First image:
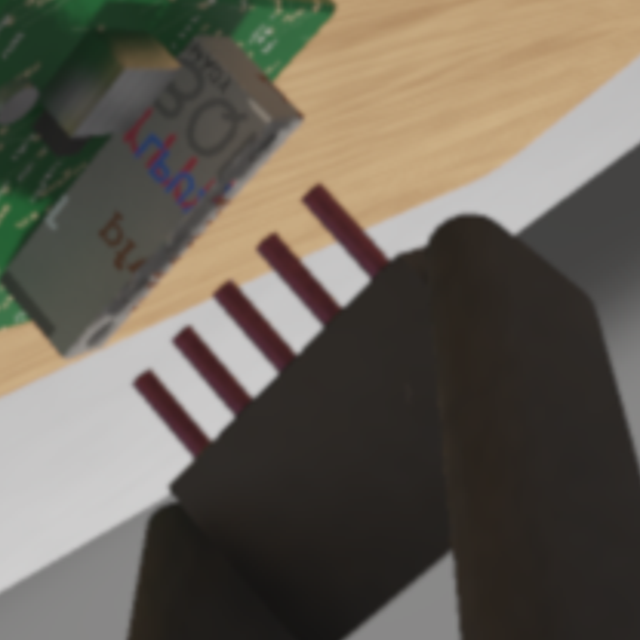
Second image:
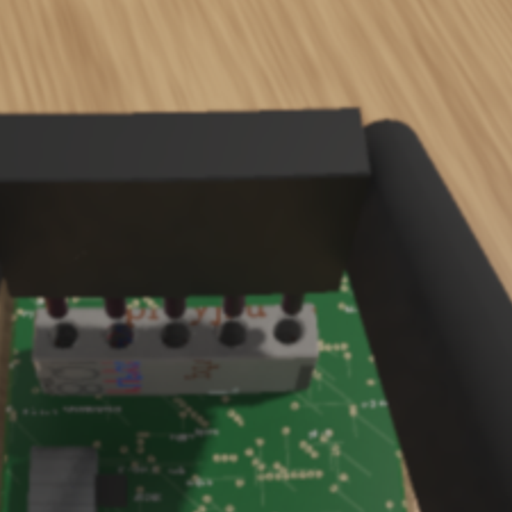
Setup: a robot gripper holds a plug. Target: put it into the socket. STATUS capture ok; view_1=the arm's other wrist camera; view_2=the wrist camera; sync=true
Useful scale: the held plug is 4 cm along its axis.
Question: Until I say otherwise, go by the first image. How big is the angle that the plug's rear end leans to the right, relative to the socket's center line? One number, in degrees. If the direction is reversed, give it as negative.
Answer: 0
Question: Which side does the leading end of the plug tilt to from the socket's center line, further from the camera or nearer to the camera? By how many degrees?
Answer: 0°
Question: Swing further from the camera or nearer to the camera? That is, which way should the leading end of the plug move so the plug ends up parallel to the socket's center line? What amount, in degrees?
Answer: 0°
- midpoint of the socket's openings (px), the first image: [180, 243]
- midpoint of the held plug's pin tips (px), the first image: [222, 287]
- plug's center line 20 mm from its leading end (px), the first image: [335, 419]
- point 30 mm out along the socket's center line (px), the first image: [351, 438]
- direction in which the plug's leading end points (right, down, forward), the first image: [-0.65, -0.76, 0.08]
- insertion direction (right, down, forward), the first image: [-0.65, -0.75, 0.07]
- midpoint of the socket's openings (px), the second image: [175, 333]
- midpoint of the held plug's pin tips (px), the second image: [174, 309]
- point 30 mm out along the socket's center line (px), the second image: [173, 228]
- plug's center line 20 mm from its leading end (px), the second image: [173, 237]
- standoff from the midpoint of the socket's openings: 0.007 m
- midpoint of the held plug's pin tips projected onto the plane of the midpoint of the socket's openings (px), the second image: [175, 330]
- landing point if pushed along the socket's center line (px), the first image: [182, 242]
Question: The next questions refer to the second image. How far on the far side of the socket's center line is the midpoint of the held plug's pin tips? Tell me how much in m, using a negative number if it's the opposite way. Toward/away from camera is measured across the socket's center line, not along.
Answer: 0.000
